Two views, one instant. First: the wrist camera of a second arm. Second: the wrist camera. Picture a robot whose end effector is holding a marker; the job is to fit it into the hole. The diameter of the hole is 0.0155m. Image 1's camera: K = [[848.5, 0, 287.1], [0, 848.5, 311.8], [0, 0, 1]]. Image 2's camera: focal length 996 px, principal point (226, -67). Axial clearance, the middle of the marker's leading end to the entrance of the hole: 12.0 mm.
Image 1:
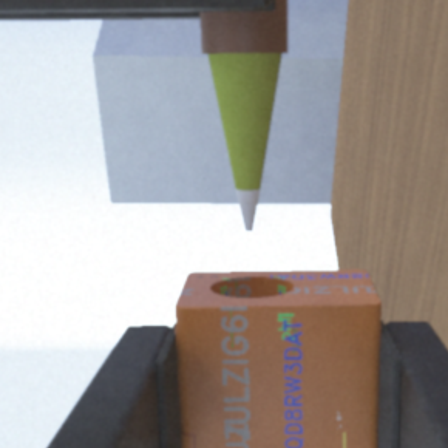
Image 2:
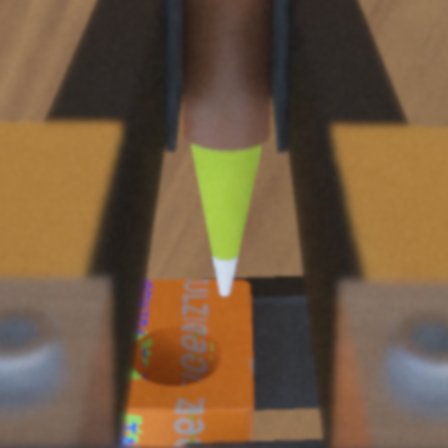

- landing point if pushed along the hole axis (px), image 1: (250, 298)
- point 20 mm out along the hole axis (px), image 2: (175, 248)
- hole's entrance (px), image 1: (252, 286)
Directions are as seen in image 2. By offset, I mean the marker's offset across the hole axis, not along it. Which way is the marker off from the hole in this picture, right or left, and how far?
Right, 8.2 mm
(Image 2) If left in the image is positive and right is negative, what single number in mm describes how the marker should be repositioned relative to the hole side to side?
+8.2 mm
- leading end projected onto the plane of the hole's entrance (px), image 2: (224, 356)
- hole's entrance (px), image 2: (175, 355)
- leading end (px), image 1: (249, 231)
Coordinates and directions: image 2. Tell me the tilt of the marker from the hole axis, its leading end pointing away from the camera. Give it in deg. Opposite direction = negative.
0.0
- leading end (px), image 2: (224, 293)
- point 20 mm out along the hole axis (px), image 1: (249, 177)
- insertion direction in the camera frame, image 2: [-0.01, 0.97, 0.24]
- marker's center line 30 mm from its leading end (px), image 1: (244, 47)
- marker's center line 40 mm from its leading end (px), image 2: (227, 66)
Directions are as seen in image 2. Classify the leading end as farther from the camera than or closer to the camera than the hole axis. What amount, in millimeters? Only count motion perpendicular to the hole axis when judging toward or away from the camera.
closer, 0.3 mm
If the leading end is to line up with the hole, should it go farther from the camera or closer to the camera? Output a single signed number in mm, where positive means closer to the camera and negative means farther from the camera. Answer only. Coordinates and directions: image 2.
-0.3
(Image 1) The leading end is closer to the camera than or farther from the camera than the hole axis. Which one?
closer
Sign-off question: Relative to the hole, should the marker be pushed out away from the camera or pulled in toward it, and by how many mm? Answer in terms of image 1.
Out away from the camera, 8.2 mm
